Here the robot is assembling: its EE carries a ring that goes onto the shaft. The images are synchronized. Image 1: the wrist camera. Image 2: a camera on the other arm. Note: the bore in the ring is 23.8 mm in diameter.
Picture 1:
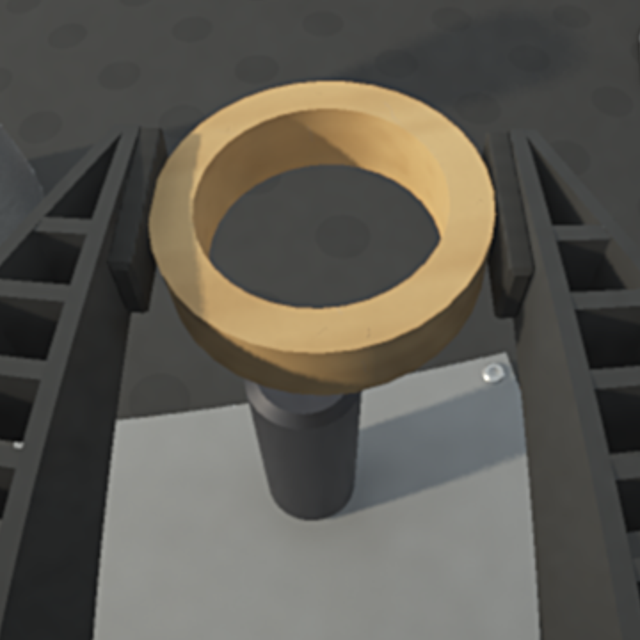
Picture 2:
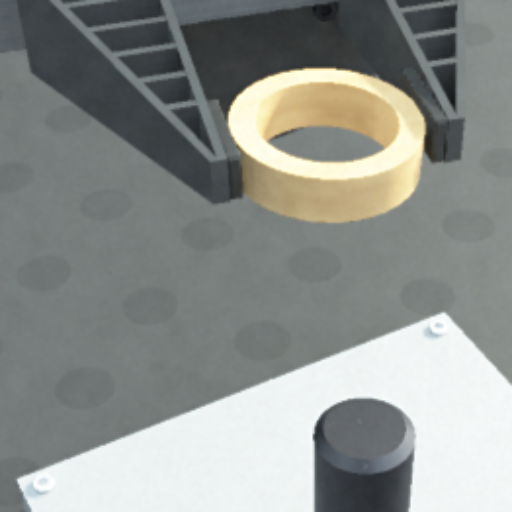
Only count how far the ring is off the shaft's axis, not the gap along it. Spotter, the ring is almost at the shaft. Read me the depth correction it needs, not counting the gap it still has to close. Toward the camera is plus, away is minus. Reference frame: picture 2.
+11.1 mm

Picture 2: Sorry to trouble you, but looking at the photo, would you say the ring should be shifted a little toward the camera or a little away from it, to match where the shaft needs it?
toward

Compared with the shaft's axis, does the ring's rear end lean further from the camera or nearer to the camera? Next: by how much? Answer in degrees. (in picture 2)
1° further
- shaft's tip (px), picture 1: [303, 370]
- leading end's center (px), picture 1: [325, 252]
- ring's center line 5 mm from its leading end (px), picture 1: [322, 221]
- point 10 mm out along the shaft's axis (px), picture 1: [301, 342]
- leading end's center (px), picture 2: [324, 165]
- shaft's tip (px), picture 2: [364, 427]
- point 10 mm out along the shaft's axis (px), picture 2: [366, 391]
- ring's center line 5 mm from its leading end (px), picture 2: [326, 139]
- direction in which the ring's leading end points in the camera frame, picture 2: [-0.05, 0.68, 0.73]
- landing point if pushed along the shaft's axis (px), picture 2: [324, 386]
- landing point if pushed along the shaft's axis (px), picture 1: [327, 442]

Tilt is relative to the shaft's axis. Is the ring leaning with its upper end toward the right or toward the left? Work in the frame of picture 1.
Its upper end is leaning toward the left.

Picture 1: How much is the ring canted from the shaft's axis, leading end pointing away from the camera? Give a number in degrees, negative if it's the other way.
0

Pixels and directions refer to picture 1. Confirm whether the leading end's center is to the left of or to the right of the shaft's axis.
right
